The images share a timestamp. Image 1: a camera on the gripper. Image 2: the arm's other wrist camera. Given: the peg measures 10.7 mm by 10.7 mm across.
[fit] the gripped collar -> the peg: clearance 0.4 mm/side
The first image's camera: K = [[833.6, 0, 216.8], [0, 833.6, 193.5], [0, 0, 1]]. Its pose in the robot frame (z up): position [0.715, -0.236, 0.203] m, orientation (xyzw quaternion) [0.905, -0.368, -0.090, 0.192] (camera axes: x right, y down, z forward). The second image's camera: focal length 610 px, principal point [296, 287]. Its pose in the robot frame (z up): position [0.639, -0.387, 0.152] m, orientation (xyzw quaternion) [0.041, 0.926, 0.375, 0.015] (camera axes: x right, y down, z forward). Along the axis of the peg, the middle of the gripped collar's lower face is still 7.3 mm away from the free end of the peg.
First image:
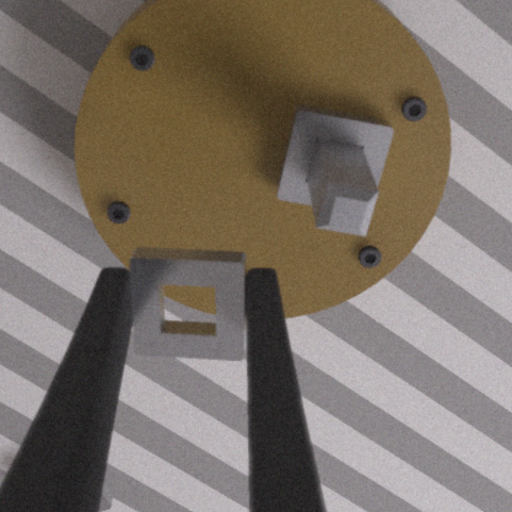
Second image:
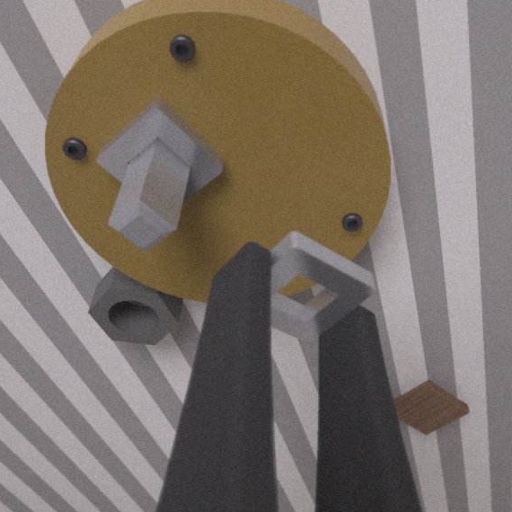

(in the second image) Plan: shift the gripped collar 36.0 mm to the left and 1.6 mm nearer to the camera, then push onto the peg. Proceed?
No. Swing the gripped collar's tail end 4° to the left and 3° nearer to the camera, pivoting on its leading end. Roll it 11° clockwise, as seen from its tail end. Then make that move, and push it straight on.
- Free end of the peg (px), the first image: [348, 213]
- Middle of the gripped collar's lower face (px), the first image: [191, 297]
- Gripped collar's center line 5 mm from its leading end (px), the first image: [187, 310]
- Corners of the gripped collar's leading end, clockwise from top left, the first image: [134, 245], [246, 251], [246, 347], [139, 341]
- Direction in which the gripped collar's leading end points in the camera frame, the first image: [0.12, -0.40, 0.91]
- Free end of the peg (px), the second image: [140, 232]
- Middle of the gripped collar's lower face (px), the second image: [300, 281]
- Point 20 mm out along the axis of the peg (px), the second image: [122, 297]
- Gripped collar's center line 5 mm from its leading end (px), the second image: [302, 299]
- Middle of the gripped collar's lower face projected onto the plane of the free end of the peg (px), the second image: [300, 260]
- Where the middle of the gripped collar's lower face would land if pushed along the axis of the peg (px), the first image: [193, 279]
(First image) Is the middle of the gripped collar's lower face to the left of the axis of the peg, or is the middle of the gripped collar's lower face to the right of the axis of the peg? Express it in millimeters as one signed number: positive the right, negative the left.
-33.5
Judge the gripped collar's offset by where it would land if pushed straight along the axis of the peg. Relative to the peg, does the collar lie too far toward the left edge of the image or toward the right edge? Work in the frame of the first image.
It lies too far toward the left edge.
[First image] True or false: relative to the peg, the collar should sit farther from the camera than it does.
False
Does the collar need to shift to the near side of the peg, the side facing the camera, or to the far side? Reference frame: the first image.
near
